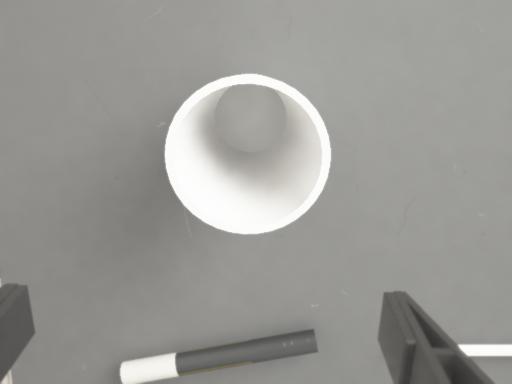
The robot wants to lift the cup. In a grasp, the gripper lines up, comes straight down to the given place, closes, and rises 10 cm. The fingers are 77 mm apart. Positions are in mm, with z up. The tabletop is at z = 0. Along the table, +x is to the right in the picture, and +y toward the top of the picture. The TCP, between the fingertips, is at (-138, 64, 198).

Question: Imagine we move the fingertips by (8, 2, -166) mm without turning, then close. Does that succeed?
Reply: Yes.
